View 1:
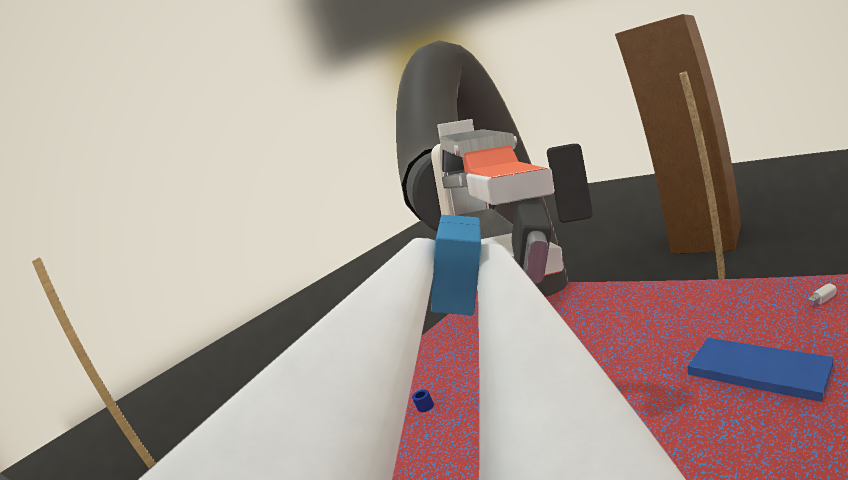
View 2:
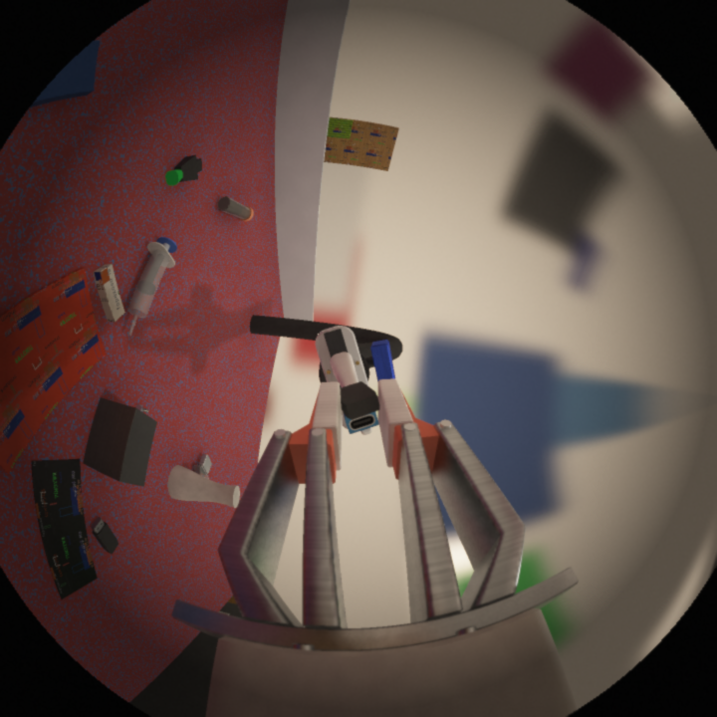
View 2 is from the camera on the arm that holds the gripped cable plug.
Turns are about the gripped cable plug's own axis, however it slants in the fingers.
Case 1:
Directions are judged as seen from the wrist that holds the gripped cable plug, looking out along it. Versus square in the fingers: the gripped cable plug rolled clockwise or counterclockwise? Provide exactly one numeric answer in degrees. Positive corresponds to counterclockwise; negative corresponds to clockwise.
+13
